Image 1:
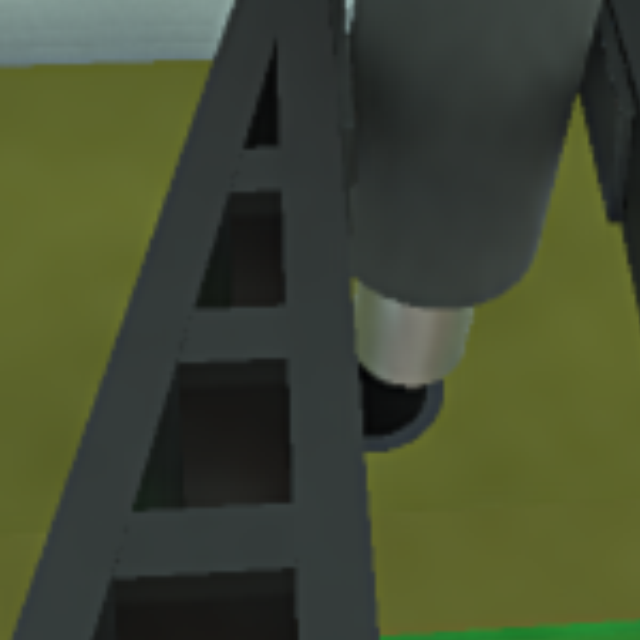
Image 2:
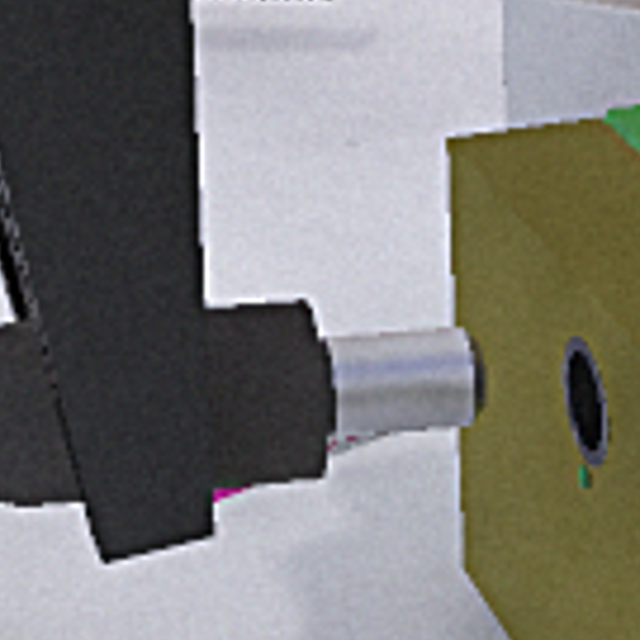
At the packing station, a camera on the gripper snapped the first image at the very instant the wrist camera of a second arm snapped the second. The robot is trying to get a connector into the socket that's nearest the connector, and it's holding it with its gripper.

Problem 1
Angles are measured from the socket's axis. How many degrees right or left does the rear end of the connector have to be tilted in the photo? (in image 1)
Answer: 6° left.
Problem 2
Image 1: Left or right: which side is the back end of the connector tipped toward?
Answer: Right
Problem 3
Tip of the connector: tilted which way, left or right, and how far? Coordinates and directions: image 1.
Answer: 6° to the left
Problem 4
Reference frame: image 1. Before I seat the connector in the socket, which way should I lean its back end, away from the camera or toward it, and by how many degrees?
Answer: Away from the camera, by 2 degrees.
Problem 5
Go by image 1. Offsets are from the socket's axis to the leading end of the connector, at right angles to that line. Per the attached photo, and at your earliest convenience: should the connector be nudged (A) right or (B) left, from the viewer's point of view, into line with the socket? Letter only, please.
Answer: B
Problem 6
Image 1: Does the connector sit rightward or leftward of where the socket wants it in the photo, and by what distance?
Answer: Rightward, 2 mm
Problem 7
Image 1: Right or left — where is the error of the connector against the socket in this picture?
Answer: Right
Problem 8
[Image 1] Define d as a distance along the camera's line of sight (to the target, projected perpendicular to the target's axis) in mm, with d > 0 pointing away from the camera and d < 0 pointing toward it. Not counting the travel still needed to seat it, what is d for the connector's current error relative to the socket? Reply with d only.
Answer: -3
